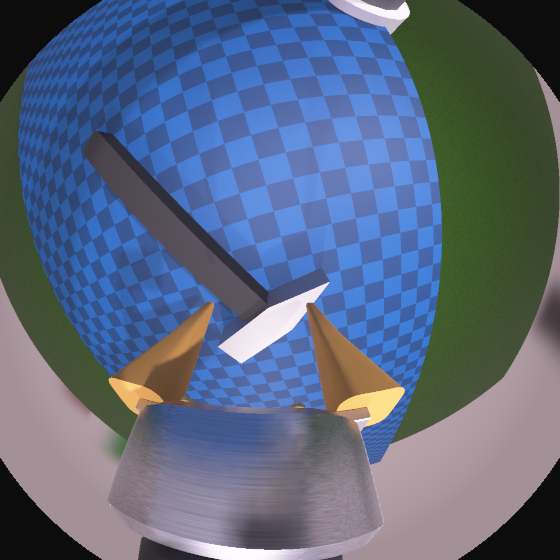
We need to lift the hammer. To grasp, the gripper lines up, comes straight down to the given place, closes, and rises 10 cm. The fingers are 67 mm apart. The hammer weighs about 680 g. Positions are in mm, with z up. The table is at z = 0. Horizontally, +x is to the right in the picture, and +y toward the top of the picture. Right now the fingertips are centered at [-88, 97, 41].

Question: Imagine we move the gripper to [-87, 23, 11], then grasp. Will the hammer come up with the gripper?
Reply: No.

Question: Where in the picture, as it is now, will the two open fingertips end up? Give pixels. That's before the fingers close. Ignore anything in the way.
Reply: [233, 348] and [297, 349]

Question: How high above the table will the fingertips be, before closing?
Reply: 11 mm

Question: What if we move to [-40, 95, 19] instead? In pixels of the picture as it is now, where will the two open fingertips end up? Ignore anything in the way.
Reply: [278, 292] and [356, 291]

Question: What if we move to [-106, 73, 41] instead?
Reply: [197, 329] and [280, 331]
